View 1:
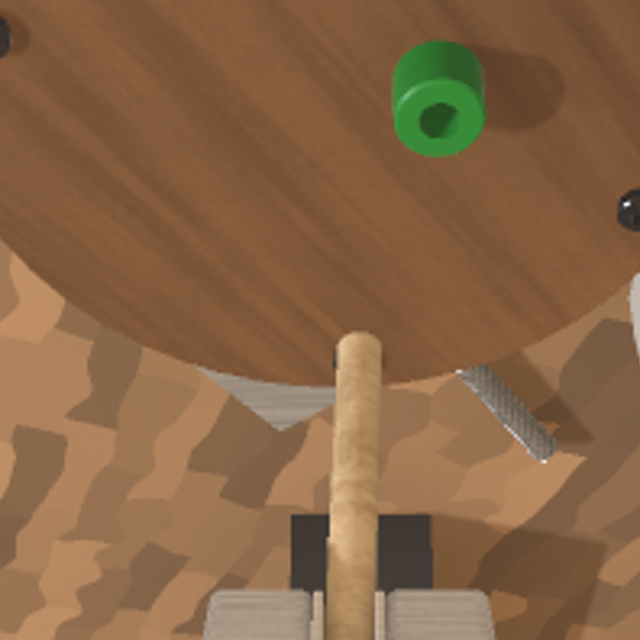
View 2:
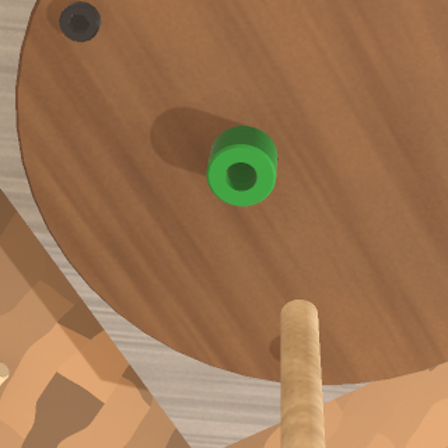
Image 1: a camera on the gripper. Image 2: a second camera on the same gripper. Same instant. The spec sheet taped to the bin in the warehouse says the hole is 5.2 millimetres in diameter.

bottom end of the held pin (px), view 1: (360,346)
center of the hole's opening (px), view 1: (439,121)
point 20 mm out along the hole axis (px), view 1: (445,241)
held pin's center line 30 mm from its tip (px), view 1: (351,576)
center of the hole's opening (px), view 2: (241,176)
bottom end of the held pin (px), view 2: (299,314)
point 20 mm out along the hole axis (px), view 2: (231,242)
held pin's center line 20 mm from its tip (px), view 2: (302,424)
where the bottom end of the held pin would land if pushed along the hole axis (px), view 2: (301,183)
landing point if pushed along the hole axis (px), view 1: (359,123)
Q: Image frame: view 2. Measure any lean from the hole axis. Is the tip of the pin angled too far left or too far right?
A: Too far left
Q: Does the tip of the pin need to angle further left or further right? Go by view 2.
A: Further right
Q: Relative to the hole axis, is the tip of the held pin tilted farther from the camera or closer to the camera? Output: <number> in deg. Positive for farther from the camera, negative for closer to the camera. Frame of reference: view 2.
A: -1
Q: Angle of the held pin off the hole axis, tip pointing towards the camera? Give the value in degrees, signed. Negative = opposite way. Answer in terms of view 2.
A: 1
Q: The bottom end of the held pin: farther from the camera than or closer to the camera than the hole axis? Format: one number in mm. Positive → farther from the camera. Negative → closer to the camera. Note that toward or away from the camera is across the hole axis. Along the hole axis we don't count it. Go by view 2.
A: 0.4
